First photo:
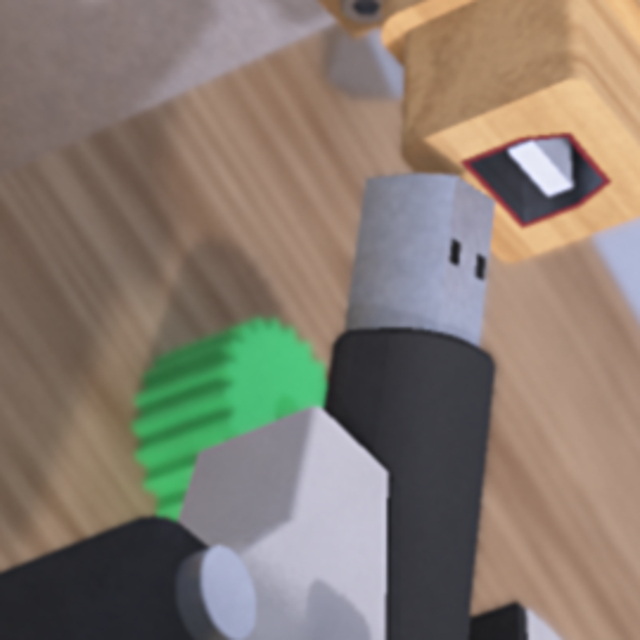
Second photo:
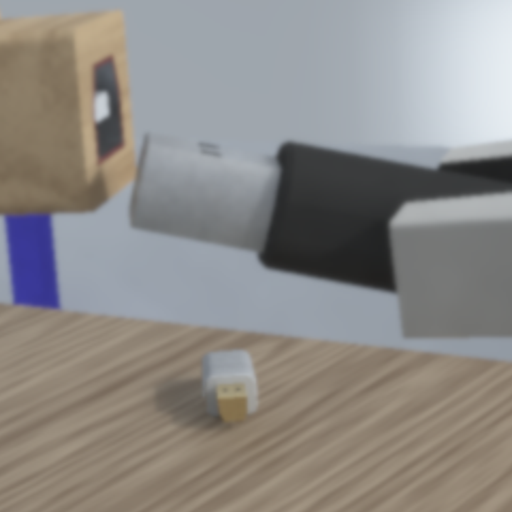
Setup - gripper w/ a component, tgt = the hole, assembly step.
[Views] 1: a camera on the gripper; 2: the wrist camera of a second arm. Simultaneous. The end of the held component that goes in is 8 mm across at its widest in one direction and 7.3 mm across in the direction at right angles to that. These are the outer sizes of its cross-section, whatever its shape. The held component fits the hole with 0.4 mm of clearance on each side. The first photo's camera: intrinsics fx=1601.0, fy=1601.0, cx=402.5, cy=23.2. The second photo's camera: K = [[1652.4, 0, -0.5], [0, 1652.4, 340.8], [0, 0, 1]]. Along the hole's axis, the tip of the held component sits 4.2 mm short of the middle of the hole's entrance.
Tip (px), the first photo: (435, 190)
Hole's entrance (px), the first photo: (540, 176)
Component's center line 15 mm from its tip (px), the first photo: (410, 387)
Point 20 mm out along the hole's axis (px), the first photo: (550, 396)
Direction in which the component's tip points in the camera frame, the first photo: [0.13, -0.90, 0.42]
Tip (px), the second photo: (137, 177)
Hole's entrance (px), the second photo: (107, 108)
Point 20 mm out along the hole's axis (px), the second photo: (326, 95)
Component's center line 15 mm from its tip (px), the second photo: (304, 209)
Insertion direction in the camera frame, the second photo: [-0.94, 0.01, 0.33]
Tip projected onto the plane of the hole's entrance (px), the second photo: (91, 179)
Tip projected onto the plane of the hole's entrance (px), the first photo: (436, 148)
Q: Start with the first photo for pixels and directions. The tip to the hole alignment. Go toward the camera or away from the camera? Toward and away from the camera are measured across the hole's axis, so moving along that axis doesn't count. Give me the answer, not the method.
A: Away
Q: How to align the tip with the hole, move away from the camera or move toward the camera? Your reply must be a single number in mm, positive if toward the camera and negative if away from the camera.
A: -3.5
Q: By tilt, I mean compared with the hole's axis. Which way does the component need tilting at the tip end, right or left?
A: Left
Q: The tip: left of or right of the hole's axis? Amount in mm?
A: 8.1 mm left
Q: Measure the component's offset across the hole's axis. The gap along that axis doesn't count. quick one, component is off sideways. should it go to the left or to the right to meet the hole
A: to the right
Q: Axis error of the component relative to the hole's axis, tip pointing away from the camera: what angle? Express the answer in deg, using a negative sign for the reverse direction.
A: -21
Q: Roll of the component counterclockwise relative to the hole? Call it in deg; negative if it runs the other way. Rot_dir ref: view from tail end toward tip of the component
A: -1
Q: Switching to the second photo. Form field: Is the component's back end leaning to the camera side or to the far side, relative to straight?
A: The back end leans 17° to the far side.
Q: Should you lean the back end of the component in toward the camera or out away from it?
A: toward
